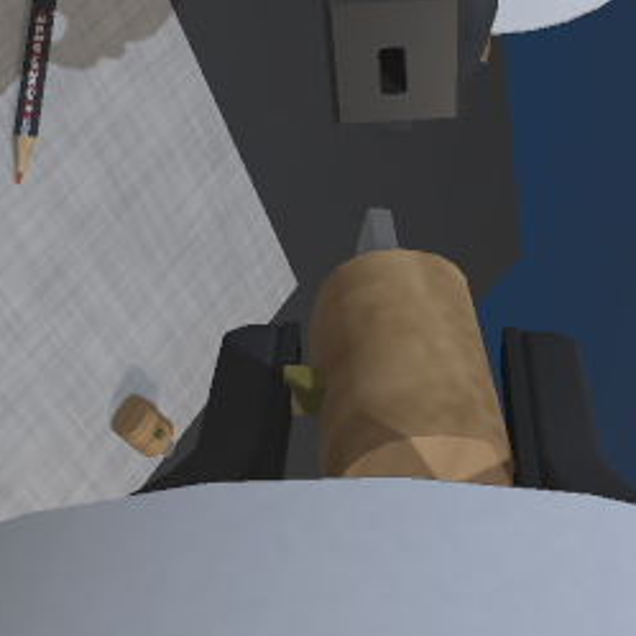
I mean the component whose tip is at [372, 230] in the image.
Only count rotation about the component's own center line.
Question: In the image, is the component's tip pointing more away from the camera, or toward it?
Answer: Away

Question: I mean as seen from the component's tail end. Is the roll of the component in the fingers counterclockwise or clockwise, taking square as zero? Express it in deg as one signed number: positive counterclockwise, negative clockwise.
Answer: -13.3

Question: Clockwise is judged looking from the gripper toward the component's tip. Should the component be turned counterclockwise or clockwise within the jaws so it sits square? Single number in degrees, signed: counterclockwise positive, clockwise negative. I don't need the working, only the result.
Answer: +13.3

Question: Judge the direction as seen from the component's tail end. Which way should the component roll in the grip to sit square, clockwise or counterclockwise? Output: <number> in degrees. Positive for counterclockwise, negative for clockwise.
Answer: +13.3
